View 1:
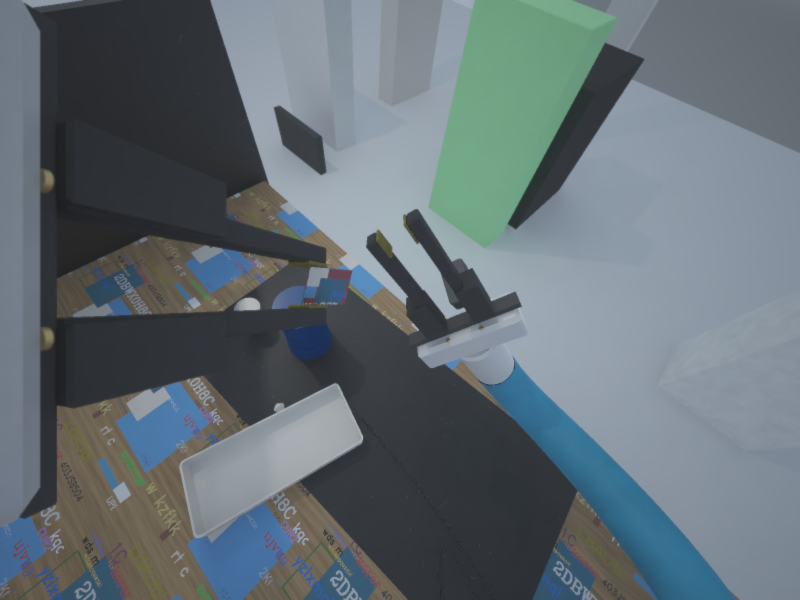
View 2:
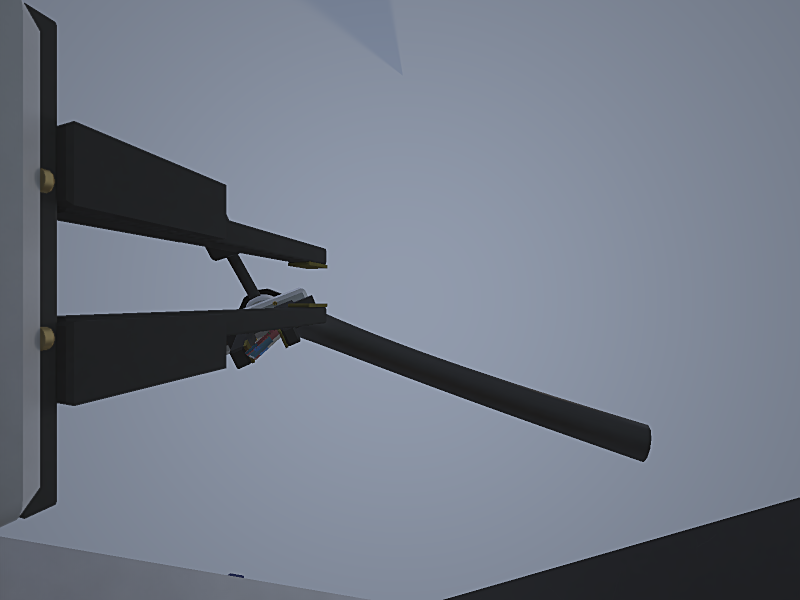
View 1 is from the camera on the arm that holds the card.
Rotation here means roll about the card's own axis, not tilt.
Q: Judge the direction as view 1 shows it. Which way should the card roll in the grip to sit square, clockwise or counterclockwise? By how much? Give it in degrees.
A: 21° counterclockwise
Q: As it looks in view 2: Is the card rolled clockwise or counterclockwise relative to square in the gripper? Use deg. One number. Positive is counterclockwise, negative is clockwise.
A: 21
